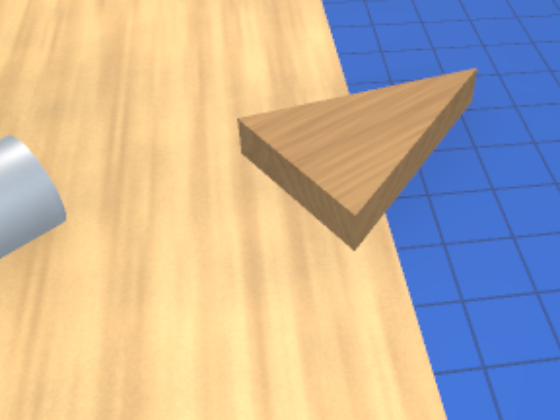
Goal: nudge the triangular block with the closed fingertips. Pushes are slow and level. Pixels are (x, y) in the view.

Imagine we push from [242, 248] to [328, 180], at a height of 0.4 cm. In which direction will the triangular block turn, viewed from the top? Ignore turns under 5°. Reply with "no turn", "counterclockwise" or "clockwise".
no turn

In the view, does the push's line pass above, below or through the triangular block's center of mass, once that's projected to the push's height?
Through it

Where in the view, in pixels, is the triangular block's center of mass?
[360, 145]

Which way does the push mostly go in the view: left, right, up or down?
right
